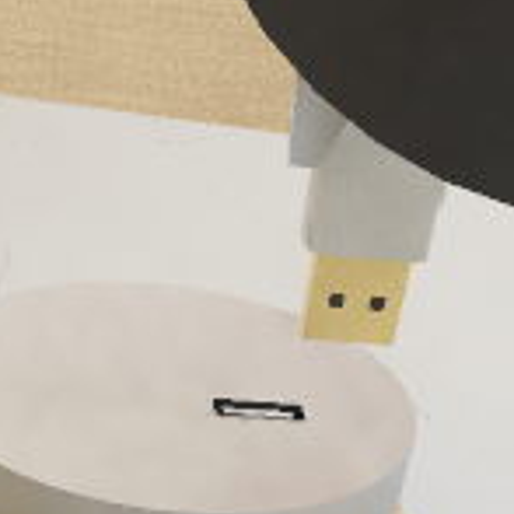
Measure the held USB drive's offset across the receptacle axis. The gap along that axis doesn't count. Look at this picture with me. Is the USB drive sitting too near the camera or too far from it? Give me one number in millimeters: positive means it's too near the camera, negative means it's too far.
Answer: +1.7 mm
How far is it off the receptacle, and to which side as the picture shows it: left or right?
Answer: 9.4 mm to the right
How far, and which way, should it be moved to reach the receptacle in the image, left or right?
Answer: 9.4 mm left
